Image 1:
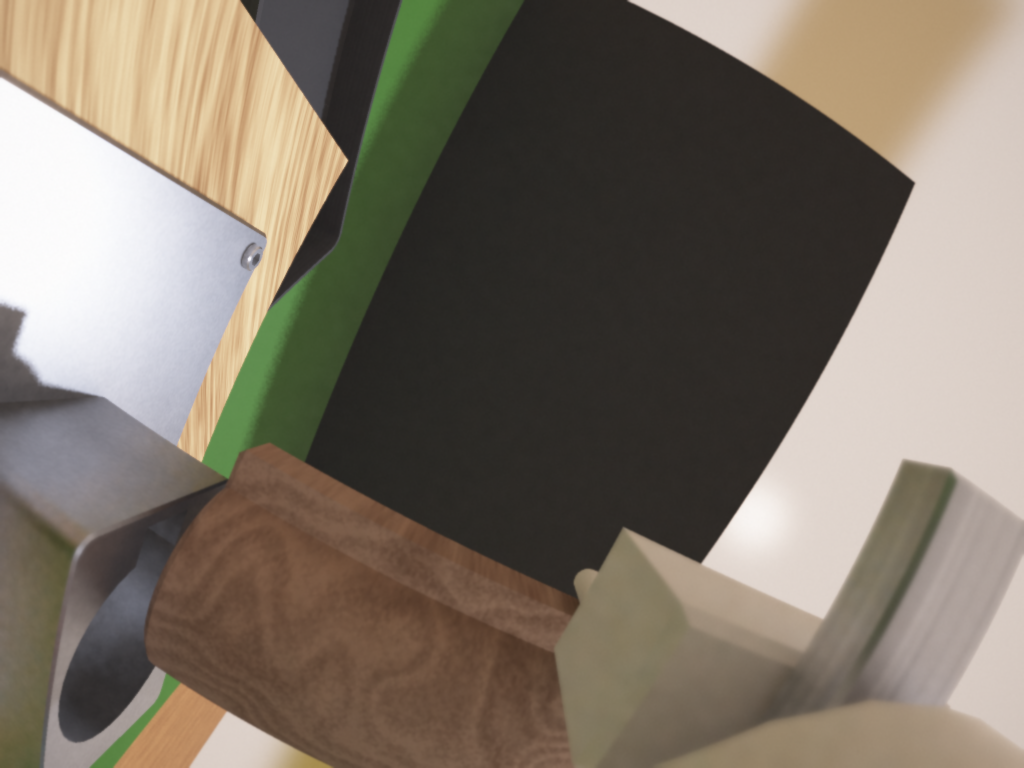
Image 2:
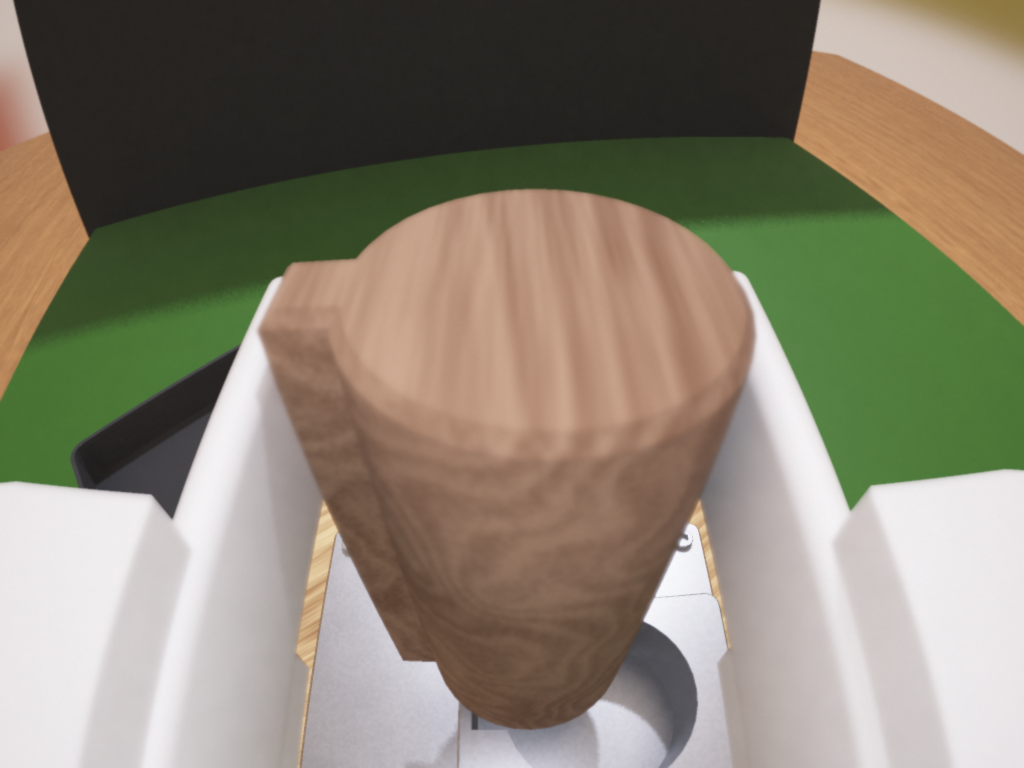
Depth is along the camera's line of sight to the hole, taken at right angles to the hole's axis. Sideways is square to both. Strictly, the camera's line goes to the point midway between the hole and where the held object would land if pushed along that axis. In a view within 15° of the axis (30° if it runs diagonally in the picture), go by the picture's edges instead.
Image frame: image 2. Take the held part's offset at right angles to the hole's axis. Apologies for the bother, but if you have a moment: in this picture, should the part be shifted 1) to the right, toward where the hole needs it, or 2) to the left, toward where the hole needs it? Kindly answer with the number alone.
1
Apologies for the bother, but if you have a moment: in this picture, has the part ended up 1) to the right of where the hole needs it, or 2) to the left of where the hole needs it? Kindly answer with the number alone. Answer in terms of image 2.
2
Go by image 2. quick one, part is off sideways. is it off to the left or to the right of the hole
to the left
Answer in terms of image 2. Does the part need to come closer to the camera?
Yes.
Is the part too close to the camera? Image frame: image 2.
No.
